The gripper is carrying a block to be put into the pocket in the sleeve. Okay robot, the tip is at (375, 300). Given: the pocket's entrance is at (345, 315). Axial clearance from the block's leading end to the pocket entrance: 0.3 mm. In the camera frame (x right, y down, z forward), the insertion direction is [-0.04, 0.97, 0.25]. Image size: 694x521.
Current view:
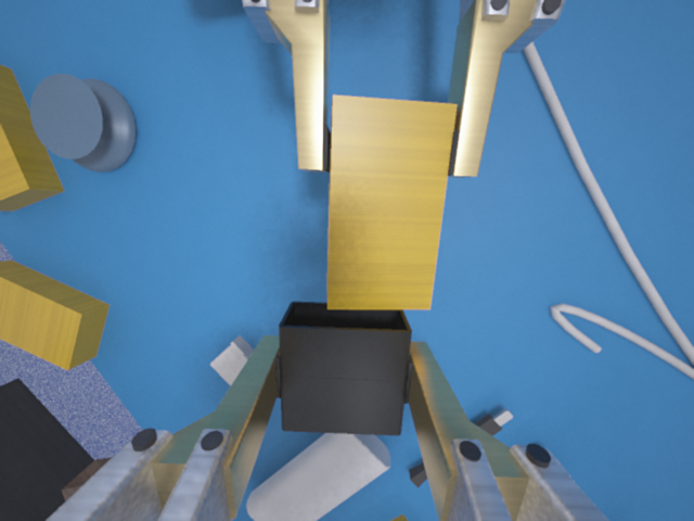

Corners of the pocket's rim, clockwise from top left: (294, 302), (398, 306), (408, 330), (282, 325)
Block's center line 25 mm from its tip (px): (379, 241)
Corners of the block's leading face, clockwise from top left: (326, 292), (415, 293), (430, 309), (327, 309)
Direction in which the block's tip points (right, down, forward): [-0.04, 0.97, 0.26]
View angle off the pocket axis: 64°
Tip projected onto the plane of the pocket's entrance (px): (375, 301)
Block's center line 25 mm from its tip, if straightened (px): (379, 240)
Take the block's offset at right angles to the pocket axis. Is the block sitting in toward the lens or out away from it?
out
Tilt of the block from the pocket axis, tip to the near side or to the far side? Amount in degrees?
0°
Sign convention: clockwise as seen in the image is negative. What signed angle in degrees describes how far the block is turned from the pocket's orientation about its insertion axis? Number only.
6
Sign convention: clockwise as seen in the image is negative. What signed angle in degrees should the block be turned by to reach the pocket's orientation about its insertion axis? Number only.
-6
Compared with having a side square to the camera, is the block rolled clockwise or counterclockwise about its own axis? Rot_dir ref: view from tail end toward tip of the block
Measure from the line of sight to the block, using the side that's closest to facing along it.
Counterclockwise
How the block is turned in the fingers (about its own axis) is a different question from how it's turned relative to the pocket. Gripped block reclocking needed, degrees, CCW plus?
-6°
